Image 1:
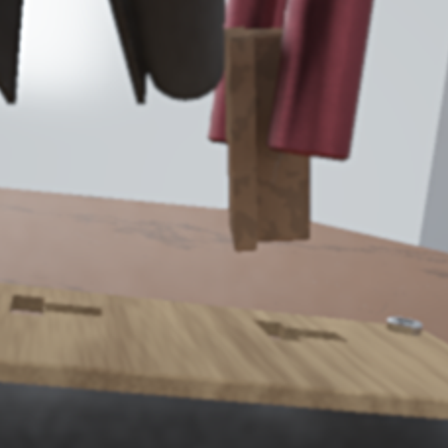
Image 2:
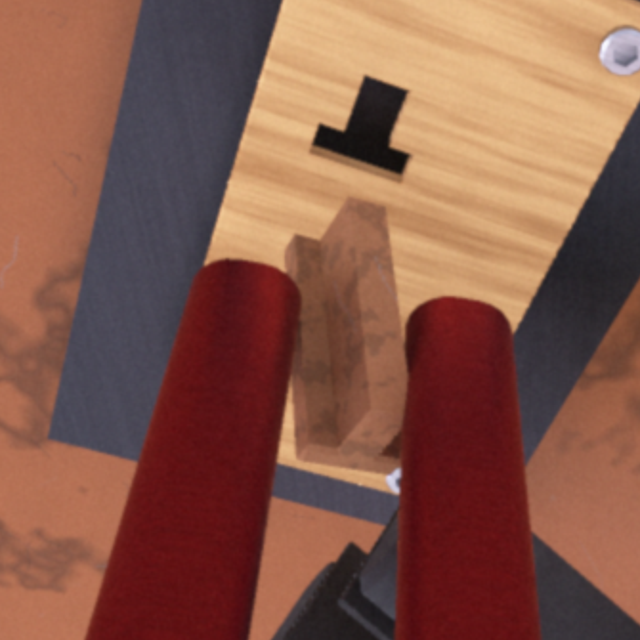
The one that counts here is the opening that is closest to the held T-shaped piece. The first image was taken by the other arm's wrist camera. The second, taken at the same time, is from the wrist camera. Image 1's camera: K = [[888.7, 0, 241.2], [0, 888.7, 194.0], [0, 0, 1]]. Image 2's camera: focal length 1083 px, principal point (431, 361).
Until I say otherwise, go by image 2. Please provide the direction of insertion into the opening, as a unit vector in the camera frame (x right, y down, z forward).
[0.00, -0.63, 0.78]

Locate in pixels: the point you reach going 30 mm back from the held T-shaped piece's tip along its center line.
(365, 423)

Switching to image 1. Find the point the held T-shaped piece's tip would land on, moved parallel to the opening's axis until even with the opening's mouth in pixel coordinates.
(256, 328)

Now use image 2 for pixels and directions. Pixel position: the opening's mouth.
(371, 127)

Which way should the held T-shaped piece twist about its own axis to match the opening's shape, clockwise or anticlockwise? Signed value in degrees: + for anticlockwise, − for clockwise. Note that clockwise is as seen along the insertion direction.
+7

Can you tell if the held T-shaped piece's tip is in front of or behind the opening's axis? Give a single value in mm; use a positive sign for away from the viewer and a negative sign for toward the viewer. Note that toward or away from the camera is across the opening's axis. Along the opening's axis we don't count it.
+7.5

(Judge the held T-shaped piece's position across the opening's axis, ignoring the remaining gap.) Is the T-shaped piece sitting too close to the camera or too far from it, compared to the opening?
Too far

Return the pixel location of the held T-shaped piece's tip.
(346, 229)

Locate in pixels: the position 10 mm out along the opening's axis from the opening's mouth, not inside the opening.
(367, 162)

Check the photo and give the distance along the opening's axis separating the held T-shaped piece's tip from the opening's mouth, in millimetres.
14.8 mm

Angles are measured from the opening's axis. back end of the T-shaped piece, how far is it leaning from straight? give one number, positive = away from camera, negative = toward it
+15°

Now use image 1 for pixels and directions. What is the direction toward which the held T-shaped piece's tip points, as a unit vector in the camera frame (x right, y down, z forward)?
[0.02, 0.95, 0.30]

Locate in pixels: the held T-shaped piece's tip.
(270, 237)

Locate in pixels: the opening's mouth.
(302, 332)

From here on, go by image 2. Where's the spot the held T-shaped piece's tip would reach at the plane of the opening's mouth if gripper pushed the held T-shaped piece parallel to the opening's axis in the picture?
(352, 173)
